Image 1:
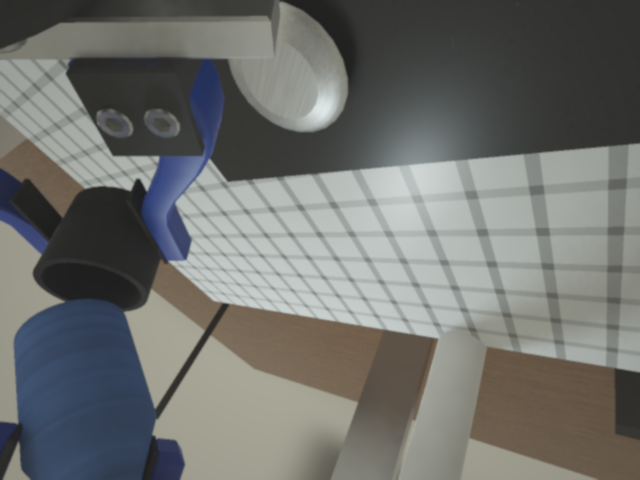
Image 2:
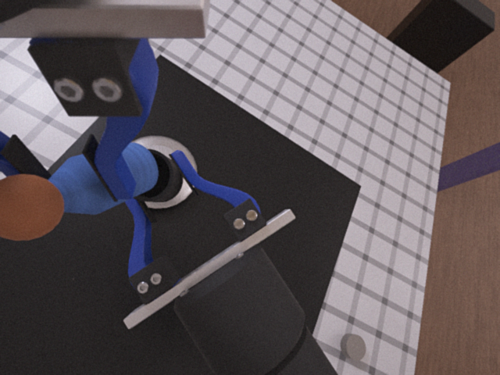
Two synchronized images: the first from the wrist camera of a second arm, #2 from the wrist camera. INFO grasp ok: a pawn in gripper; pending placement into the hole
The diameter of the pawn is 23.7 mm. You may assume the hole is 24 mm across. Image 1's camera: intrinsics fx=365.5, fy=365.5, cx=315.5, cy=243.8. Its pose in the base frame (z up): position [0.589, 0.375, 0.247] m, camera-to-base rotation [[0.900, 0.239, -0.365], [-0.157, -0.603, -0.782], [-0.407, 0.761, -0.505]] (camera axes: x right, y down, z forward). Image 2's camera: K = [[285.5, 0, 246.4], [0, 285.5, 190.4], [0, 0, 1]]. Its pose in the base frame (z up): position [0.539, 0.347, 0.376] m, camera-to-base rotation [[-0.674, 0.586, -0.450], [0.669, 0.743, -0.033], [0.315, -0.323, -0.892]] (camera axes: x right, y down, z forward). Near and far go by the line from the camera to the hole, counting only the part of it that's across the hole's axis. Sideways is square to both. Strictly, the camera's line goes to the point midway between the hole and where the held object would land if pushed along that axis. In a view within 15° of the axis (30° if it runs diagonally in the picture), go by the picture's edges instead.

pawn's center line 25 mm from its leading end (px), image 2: x=93, y=182
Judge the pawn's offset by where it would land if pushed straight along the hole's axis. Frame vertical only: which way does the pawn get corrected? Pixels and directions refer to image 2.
Toward the bottom
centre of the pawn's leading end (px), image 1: x=74, y=332
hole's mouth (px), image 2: x=146, y=175
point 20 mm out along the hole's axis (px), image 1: x=60, y=363
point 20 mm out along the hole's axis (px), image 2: x=131, y=169
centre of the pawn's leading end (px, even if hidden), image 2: x=138, y=167
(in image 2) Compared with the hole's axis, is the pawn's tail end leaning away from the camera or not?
yes
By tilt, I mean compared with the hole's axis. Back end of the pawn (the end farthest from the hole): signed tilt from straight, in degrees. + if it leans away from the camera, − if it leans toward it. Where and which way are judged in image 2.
17°
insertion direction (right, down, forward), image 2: [-0.01, 0.06, 1.00]
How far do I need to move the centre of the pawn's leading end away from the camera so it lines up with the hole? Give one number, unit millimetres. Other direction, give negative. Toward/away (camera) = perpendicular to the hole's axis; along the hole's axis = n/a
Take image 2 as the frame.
-1
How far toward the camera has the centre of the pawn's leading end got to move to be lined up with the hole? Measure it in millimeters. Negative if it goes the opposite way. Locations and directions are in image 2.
1
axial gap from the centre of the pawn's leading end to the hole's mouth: 11 mm
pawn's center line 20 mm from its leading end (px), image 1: x=87, y=400
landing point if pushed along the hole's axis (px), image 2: x=146, y=170
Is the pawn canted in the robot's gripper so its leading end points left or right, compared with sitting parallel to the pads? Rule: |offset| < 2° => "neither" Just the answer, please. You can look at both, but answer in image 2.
right
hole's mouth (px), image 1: x=93, y=288
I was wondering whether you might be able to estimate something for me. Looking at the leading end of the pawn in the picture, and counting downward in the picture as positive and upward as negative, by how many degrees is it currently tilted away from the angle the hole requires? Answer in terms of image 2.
-29°
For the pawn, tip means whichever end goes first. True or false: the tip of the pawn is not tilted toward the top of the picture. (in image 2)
False
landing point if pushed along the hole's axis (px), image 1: x=91, y=292
